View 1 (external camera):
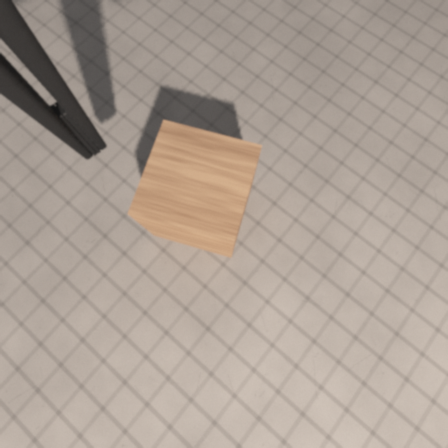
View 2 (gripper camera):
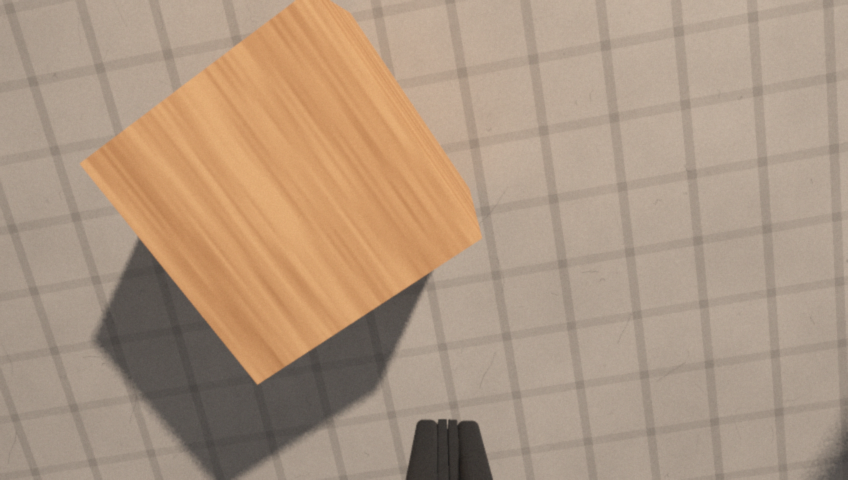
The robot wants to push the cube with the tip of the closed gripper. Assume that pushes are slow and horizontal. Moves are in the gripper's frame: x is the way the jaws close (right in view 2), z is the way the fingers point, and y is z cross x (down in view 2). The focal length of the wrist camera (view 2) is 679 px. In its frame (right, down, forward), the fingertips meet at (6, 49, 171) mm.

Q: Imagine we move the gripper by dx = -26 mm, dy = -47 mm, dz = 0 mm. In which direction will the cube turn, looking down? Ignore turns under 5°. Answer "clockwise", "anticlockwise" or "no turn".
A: no turn

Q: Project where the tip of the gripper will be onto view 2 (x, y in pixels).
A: (339, 255)

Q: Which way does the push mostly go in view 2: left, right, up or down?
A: up

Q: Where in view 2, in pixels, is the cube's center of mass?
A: (308, 178)

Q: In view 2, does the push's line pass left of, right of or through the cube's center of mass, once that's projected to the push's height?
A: Through it

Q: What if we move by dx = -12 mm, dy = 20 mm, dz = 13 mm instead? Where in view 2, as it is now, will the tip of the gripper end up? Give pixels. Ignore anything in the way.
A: (401, 474)

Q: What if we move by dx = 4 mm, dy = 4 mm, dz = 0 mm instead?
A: (461, 449)

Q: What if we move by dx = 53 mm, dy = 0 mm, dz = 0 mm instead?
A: (658, 439)

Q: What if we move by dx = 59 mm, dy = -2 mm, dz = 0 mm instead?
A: (683, 433)

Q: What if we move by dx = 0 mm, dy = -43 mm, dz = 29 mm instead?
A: (449, 242)
